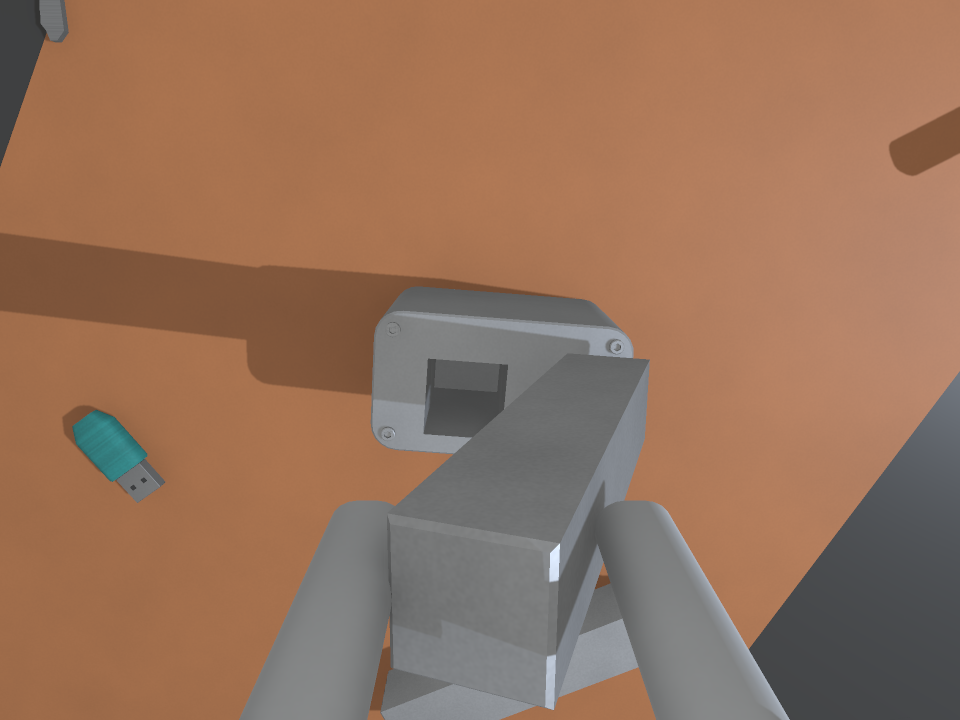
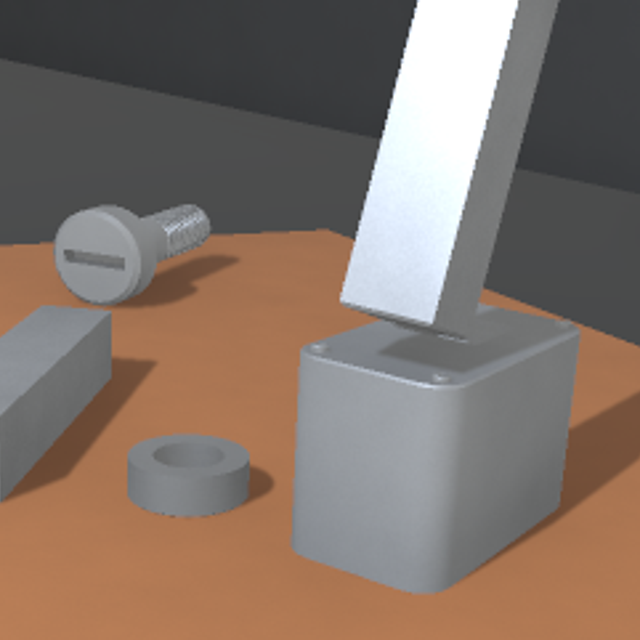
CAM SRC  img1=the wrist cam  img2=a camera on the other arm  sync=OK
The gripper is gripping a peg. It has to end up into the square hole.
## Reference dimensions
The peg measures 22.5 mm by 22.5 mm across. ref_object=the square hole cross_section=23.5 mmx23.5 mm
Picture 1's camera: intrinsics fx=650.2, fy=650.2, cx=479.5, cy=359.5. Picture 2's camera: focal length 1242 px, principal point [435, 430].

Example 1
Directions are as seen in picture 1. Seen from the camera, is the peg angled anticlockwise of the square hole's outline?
Yes

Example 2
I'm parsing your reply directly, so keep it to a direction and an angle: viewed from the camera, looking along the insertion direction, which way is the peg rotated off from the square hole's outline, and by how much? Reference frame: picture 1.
counterclockwise 5°

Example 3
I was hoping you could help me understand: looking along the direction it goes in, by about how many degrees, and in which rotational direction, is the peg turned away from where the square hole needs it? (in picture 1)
5° counterclockwise

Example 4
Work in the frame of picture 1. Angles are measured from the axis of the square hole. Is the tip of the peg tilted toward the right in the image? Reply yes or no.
yes

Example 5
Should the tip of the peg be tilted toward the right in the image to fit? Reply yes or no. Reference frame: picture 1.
no

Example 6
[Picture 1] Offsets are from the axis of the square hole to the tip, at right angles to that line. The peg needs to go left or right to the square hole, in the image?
Left

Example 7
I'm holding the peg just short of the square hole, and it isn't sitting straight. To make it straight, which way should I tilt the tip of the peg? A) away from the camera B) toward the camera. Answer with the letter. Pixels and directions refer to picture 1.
B
